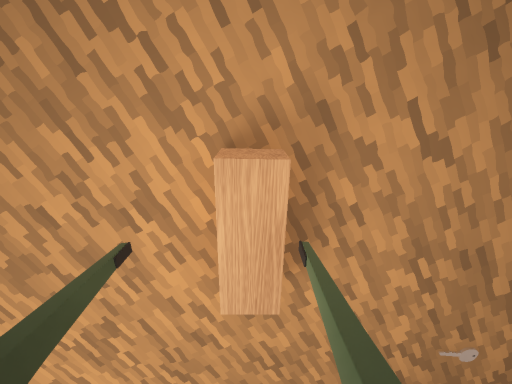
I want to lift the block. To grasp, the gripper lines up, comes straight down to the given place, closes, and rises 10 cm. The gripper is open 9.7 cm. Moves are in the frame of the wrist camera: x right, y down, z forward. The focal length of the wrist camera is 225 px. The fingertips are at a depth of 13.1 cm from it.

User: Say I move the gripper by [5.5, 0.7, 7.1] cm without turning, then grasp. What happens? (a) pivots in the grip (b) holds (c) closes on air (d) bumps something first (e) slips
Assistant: d
